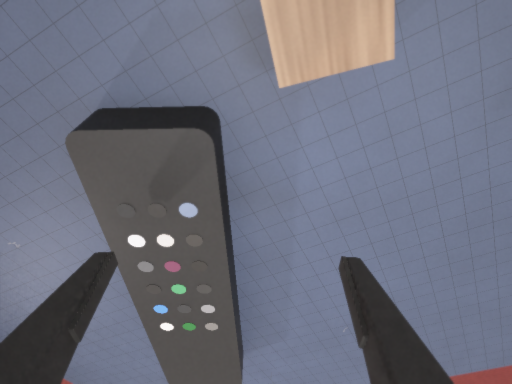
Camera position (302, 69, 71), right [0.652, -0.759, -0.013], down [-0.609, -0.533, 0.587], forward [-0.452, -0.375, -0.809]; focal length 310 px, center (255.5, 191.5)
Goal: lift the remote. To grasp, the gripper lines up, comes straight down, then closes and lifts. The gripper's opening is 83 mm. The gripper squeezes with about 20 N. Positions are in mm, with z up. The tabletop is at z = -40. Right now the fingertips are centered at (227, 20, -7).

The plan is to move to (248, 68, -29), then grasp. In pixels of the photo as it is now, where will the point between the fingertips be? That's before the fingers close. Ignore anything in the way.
(159, 116)

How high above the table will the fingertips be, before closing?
11 mm

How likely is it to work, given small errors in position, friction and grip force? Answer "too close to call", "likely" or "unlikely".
unlikely

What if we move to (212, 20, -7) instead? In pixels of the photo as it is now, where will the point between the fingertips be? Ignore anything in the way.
(204, 279)

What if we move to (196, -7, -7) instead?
(233, 322)
